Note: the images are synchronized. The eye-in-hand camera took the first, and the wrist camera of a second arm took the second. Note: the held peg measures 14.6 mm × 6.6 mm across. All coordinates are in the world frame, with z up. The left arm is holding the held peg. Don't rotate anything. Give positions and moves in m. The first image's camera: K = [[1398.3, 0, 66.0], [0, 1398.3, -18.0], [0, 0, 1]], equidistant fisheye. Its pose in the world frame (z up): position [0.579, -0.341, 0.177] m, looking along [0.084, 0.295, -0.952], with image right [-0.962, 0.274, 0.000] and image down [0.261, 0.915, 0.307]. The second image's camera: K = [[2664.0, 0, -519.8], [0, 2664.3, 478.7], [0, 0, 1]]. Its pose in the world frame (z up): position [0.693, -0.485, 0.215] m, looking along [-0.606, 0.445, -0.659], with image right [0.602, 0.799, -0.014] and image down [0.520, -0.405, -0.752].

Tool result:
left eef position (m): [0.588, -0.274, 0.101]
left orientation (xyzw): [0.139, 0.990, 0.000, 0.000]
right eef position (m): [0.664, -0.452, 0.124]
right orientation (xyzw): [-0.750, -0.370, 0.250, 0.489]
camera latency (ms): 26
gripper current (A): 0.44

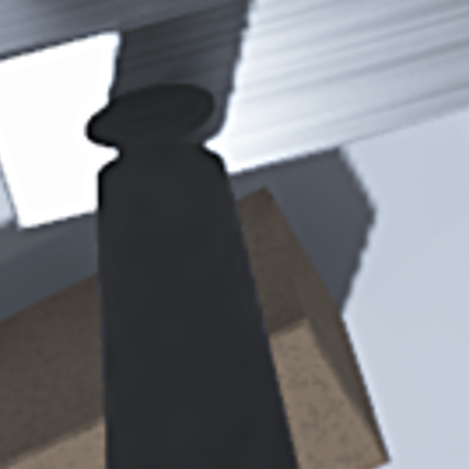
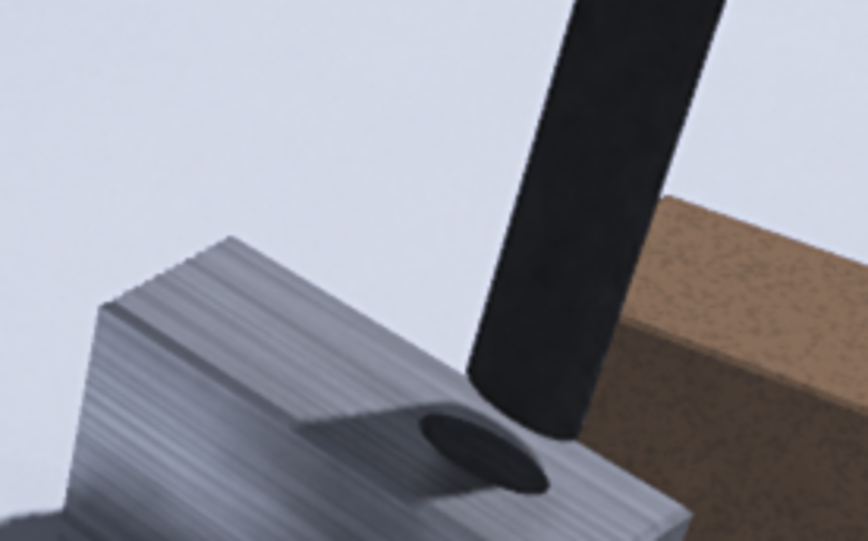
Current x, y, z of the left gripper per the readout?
[0.588, -0.274, 0.101]
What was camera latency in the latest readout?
26 ms
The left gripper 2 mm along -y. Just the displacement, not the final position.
[0.000, -0.002, 0.000]
